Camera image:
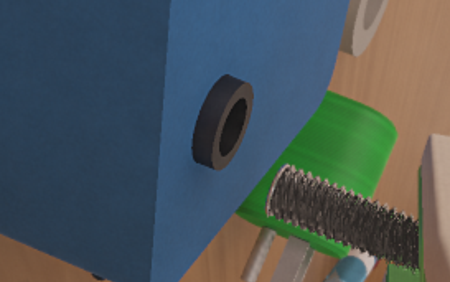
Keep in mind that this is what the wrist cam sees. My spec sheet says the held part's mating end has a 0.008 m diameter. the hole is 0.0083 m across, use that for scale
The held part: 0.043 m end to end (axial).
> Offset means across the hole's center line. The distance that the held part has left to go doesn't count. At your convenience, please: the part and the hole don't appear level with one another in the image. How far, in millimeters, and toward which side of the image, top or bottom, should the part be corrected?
Toward the top, 5.6 mm

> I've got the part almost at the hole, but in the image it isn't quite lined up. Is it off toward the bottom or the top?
bottom

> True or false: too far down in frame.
True

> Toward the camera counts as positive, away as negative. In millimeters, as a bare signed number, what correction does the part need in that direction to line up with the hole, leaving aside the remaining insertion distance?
5.5
